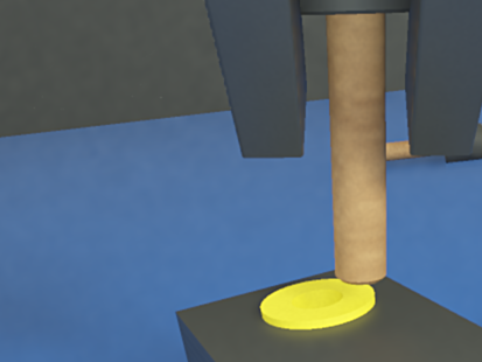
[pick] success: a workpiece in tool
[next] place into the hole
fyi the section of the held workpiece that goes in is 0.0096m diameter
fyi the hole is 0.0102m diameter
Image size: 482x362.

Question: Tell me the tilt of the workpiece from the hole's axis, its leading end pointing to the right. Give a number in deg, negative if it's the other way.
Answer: -5

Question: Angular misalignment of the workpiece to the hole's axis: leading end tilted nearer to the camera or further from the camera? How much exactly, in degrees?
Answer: 0 degrees

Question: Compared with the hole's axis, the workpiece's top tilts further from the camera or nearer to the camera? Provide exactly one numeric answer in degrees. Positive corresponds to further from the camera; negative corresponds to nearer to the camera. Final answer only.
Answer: 0

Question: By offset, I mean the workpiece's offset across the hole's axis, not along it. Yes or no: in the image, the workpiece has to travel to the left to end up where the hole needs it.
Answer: Yes

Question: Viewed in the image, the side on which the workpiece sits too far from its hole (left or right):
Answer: Right

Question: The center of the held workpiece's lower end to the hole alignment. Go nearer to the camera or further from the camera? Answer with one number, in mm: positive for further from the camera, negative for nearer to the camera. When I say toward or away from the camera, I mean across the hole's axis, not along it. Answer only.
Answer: 3.3
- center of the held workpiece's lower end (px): (360, 278)
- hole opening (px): (317, 298)
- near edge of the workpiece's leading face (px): (362, 285)
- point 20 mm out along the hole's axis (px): (302, 195)
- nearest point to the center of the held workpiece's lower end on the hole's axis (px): (314, 278)
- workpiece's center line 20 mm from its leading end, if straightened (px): (348, 169)
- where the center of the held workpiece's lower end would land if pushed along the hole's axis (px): (363, 298)
